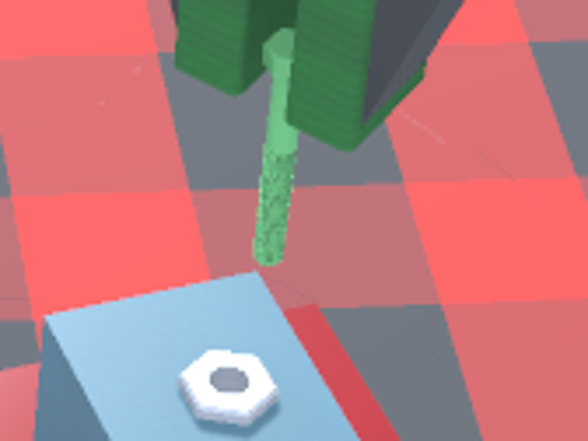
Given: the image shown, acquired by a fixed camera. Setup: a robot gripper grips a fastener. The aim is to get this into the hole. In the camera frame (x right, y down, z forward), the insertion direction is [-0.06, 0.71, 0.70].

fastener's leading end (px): x=267, y=256
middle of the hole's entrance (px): x=229, y=380
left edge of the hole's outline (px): x=208, y=377
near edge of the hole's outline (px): x=227, y=394
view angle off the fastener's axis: 45.3°
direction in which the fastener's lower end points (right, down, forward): [-0.03, 0.67, 0.74]
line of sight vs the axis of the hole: 46.5°
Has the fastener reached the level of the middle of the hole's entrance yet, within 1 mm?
no
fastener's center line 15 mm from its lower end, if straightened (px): x=285, y=135
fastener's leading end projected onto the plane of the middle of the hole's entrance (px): x=253, y=354
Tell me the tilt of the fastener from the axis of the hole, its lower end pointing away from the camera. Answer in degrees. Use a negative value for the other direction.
+3.4
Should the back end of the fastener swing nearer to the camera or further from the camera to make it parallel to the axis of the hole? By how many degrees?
3.4° further
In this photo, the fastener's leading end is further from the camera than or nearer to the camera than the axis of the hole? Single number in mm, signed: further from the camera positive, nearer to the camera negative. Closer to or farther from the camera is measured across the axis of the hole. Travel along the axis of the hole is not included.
+4.1
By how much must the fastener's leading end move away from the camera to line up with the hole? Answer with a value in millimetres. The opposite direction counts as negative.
-4.1
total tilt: 3.6°
